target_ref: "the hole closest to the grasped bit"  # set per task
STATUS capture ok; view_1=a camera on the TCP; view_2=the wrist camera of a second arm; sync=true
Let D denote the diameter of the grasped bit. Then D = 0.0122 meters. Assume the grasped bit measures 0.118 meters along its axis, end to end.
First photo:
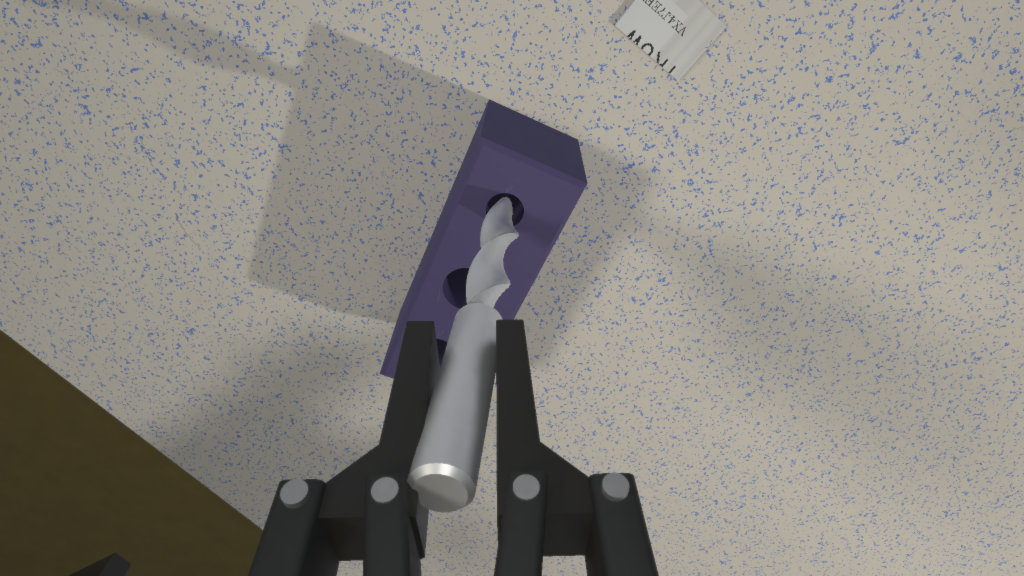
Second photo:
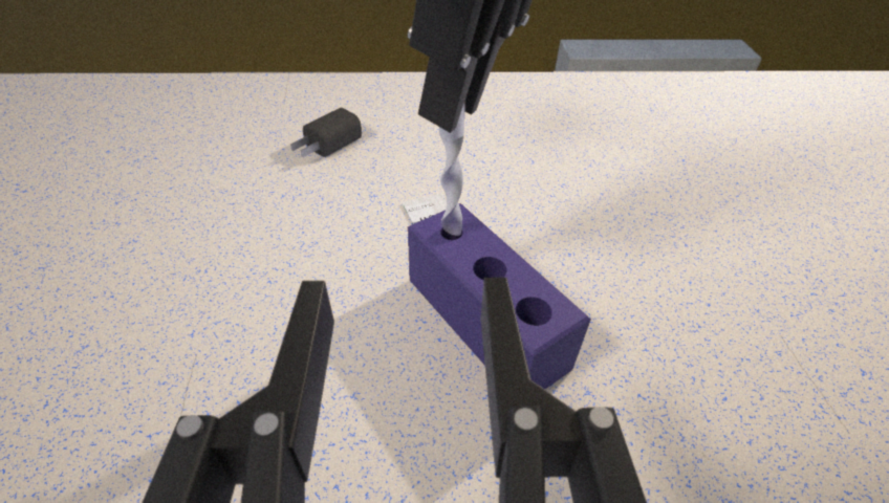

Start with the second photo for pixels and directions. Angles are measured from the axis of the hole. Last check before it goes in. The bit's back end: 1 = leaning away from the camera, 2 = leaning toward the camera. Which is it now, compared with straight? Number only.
2
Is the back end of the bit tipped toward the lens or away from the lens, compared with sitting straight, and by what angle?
Toward the lens, 2.8°
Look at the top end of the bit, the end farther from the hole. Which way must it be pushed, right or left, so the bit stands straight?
Right
